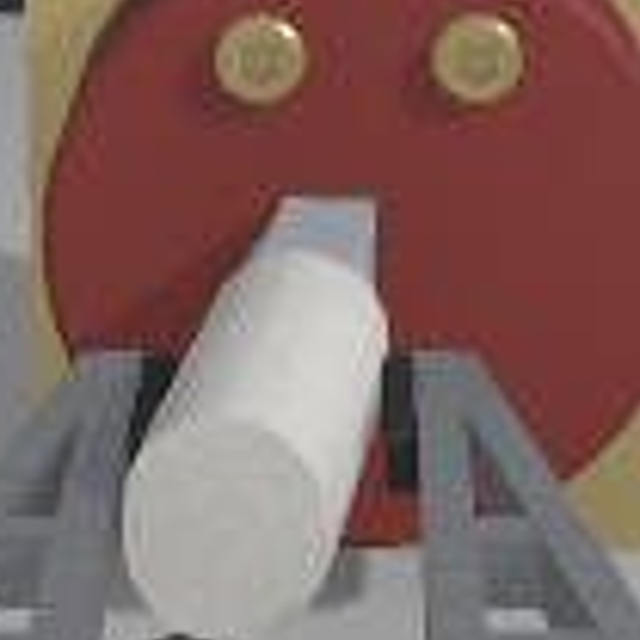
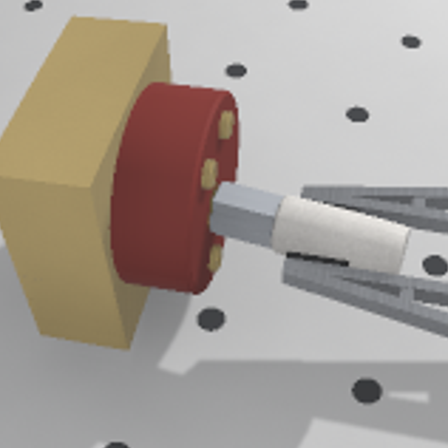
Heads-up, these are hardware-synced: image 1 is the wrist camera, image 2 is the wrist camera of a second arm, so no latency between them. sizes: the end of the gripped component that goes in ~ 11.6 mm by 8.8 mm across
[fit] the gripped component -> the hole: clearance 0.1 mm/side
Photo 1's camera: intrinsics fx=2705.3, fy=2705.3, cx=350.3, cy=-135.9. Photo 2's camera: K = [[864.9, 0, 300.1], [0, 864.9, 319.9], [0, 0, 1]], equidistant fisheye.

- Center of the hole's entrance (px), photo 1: (331, 269)
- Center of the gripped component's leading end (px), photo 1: (331, 274)
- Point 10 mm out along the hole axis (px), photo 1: (331, 318)
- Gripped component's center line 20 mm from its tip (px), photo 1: (288, 375)
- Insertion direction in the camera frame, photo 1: [0.00, -0.19, 0.98]
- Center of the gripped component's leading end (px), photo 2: (218, 207)
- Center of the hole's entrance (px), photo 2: (214, 206)
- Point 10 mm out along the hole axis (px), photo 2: (256, 212)
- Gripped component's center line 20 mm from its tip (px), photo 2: (300, 228)
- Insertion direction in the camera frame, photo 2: [-0.98, -0.16, 0.07]
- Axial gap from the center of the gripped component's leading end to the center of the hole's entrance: 0.9 mm
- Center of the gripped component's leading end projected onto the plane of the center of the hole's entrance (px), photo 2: (214, 206)
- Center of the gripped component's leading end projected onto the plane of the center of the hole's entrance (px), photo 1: (331, 270)

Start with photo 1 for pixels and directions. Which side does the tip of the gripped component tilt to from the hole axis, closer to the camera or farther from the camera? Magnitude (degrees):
0.2 degrees farther

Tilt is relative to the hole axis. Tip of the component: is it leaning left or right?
Right.

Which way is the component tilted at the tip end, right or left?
Right
